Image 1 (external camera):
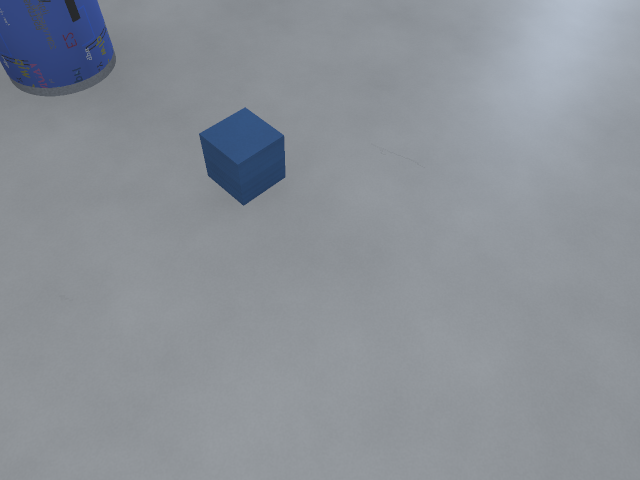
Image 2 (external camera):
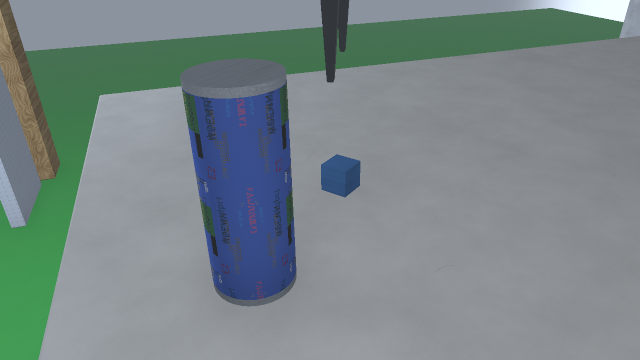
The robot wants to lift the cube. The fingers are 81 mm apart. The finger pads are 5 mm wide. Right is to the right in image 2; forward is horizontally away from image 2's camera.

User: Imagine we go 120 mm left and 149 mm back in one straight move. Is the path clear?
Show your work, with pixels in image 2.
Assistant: Path of the gripper's tip: (337, 64) to (98, 150)
Height above the table: 105 mm to 105 mm
After 61 mm, a finger hits the can at (254, 59).
Answer: No.
